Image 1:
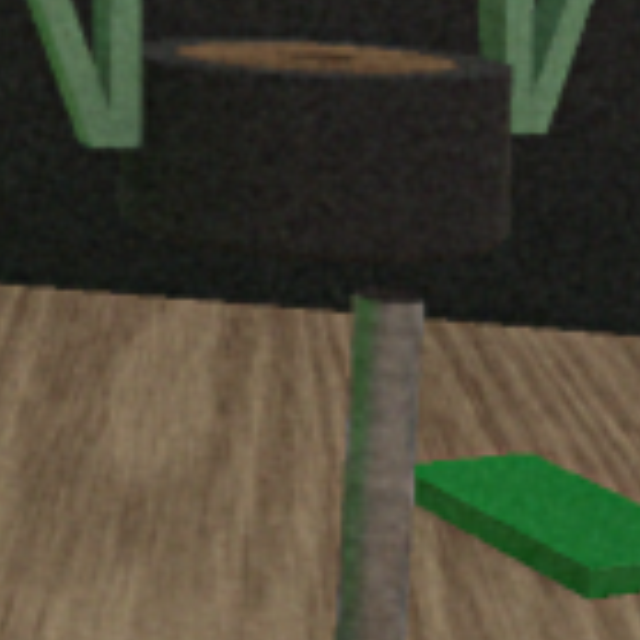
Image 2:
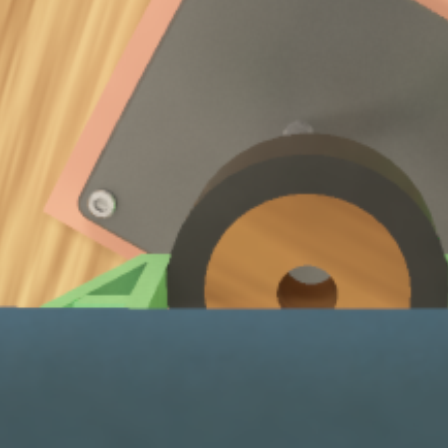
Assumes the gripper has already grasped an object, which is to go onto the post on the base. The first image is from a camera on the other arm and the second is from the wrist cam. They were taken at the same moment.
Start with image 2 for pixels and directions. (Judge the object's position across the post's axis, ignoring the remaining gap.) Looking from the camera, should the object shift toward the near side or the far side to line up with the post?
Near side
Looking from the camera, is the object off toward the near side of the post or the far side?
Far side
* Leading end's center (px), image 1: (310,224)
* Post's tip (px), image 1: (388,296)
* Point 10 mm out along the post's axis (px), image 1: (394,185)
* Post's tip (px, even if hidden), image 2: (270,214)
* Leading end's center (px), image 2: (310,258)
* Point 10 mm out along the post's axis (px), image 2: (263,233)
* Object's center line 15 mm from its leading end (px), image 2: (307,293)
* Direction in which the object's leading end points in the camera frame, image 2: [0.03, -0.29, 0.96]
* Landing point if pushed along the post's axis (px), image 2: (312,247)
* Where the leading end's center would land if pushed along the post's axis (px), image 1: (306,284)
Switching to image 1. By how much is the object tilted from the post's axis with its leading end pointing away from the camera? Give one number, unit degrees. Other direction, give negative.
0
